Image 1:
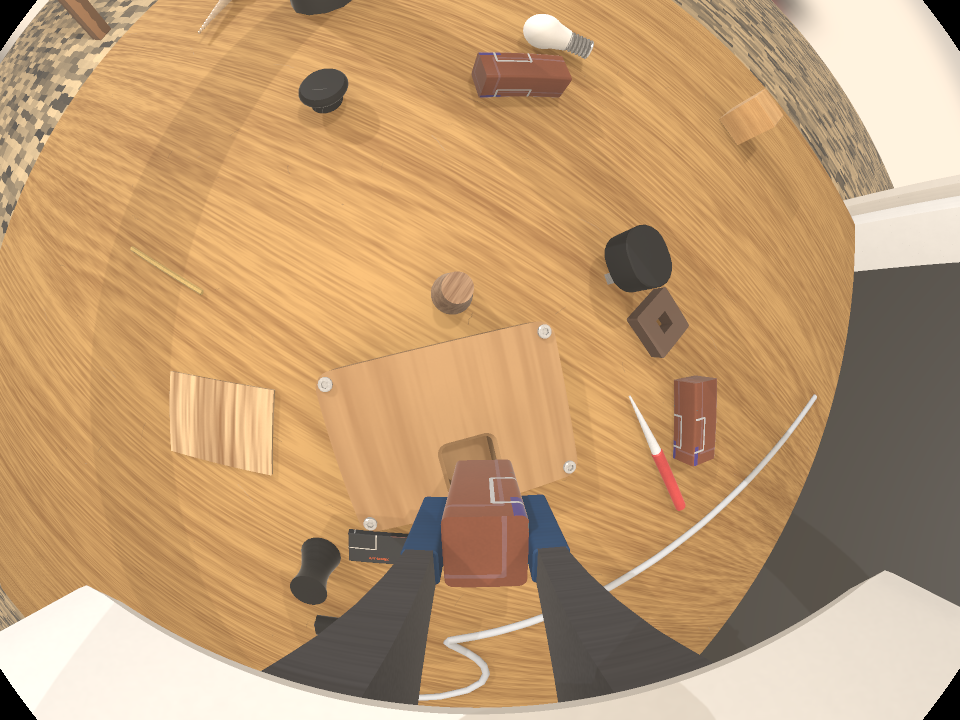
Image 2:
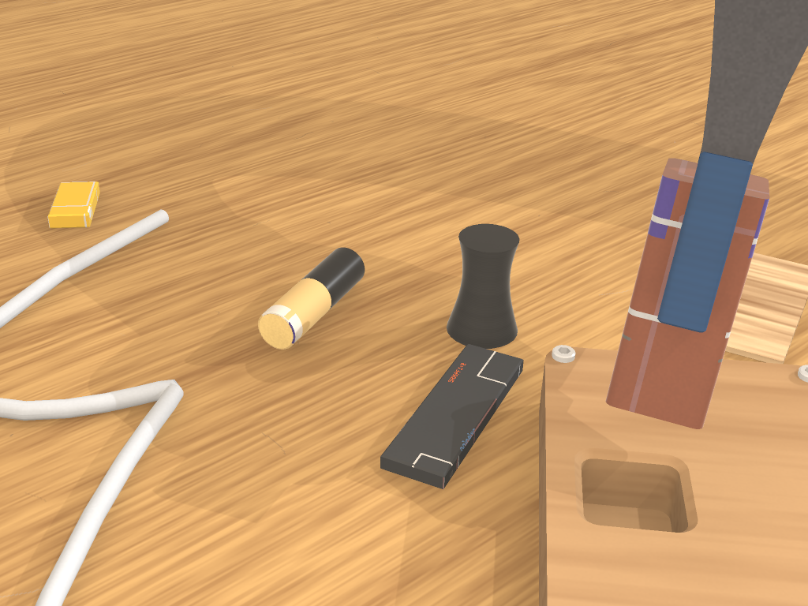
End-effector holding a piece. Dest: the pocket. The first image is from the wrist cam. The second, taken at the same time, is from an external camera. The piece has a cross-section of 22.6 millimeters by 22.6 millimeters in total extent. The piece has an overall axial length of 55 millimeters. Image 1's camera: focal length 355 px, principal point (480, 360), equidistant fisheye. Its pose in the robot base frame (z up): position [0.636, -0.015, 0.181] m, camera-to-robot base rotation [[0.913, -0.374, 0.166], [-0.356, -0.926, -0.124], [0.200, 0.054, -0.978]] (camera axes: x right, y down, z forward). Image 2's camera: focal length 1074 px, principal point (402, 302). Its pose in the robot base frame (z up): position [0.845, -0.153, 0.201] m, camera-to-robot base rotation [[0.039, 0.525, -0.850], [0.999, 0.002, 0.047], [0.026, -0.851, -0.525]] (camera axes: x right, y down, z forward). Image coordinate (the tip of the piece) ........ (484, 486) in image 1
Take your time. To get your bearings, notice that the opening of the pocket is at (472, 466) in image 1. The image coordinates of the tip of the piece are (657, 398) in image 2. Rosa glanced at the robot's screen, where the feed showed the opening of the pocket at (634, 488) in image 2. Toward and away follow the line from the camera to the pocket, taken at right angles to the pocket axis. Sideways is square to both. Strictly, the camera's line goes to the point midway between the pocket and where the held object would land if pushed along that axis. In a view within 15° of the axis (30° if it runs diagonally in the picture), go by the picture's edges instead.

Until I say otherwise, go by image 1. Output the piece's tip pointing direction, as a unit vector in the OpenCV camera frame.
[0.01, 0.01, 1.00]

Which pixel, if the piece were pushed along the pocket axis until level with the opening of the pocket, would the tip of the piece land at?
(471, 463)

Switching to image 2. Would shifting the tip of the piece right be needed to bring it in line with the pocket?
no

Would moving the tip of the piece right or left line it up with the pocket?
left

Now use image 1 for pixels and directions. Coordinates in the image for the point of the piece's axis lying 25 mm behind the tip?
(484, 510)

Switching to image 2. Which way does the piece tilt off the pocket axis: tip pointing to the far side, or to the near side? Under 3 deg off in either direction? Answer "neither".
near side

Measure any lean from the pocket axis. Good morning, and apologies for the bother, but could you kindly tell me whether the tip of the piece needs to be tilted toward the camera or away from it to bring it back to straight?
Away

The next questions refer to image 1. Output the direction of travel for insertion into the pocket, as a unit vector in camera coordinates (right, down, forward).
[-0.20, -0.05, 0.98]

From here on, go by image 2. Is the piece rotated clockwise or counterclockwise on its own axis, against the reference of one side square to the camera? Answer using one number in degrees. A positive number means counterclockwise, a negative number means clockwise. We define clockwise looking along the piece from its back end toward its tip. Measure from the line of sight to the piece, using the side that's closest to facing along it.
1

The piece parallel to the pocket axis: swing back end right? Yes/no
no

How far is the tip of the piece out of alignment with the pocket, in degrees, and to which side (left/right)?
4 degrees, left

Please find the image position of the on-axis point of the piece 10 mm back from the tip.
(667, 360)

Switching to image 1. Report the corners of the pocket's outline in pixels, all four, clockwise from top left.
(440, 449), (491, 435), (502, 481), (453, 495)

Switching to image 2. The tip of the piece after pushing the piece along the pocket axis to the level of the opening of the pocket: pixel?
(640, 488)

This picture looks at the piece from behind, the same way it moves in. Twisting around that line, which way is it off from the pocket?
Clockwise.

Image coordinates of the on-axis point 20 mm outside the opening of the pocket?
(645, 425)

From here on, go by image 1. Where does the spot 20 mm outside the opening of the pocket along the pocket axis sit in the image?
(480, 481)
